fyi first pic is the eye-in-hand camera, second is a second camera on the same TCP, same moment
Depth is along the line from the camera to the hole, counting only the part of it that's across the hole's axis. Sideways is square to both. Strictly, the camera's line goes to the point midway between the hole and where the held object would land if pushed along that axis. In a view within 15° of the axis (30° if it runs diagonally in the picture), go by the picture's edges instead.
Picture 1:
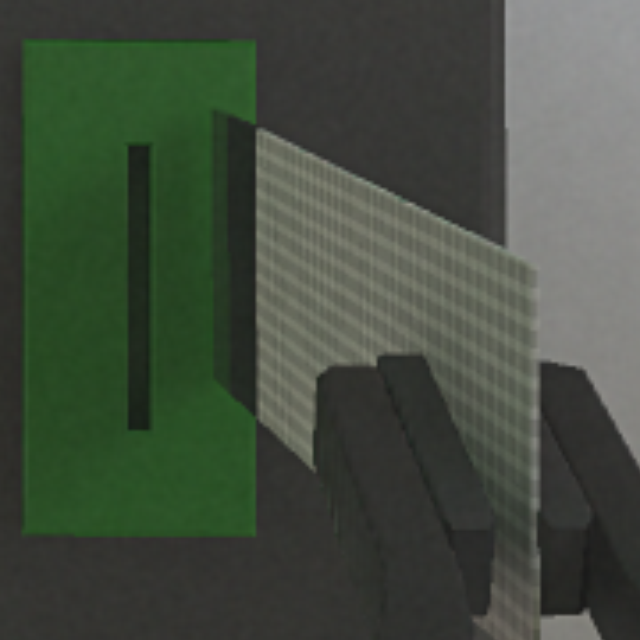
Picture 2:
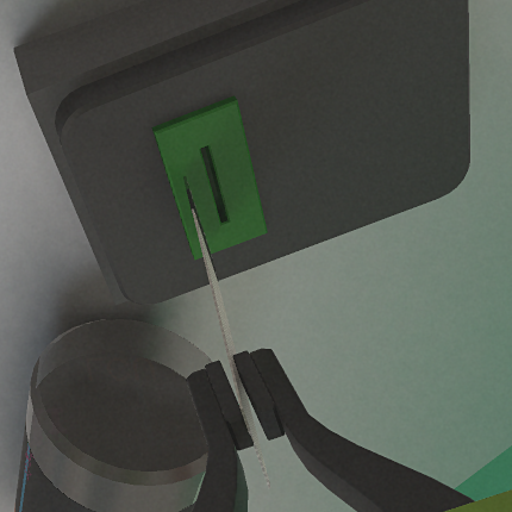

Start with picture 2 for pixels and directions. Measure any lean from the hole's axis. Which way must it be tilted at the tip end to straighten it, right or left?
left
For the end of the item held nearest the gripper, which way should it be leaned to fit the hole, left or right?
right
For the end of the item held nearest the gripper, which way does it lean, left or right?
left
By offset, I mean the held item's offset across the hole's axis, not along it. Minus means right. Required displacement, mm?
-5.4 mm
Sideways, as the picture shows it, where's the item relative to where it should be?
Too far left
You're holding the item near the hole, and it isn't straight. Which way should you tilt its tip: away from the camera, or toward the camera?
toward
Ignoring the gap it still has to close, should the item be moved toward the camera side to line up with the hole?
Yes
